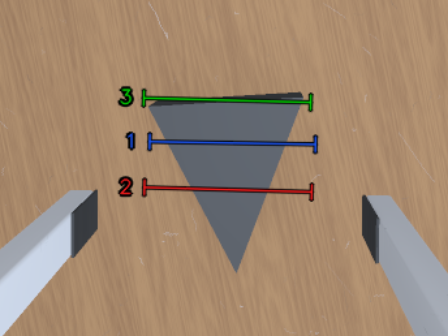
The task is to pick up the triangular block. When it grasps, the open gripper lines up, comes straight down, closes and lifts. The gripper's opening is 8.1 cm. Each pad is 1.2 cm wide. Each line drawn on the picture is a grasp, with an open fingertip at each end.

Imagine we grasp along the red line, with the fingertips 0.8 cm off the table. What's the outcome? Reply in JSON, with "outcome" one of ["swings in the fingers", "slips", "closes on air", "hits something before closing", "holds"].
{"outcome": "holds"}
